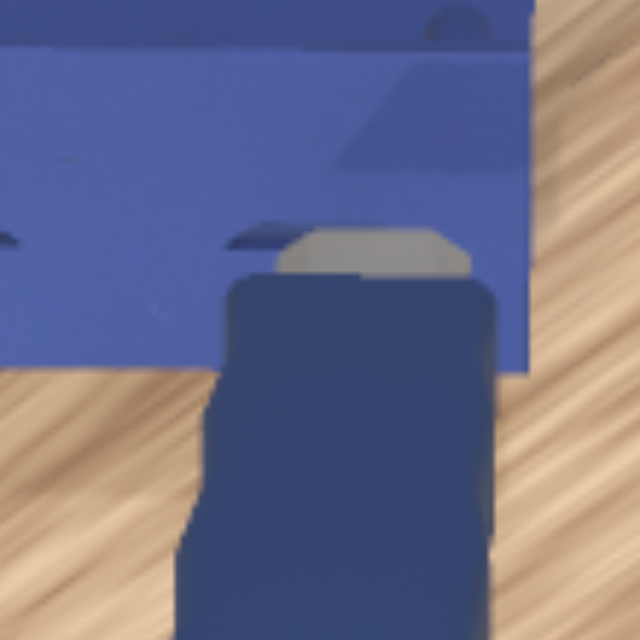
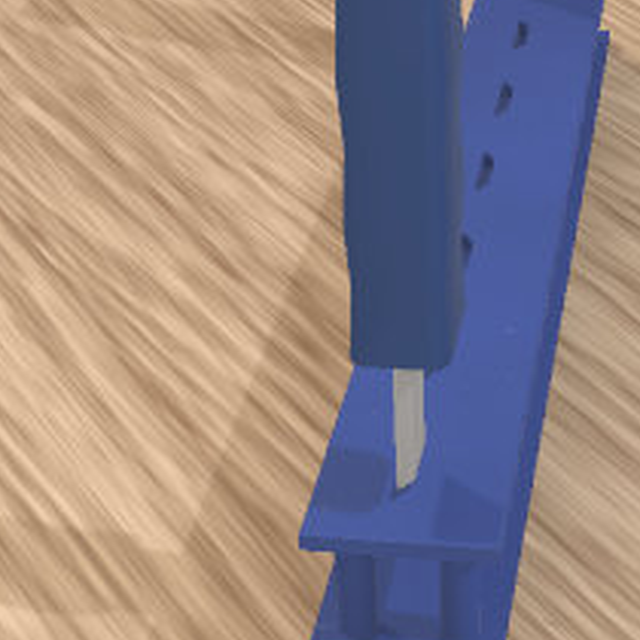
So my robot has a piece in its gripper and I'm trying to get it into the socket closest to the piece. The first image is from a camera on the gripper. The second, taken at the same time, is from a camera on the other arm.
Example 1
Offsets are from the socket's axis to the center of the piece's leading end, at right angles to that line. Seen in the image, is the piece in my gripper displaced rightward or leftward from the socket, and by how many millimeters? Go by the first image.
Rightward, 3.8 mm
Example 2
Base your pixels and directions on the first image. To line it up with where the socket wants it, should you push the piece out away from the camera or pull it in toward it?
Push out
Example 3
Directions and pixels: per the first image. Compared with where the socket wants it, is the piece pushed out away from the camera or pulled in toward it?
Pulled in
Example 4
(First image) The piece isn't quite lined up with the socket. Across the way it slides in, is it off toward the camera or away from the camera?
toward
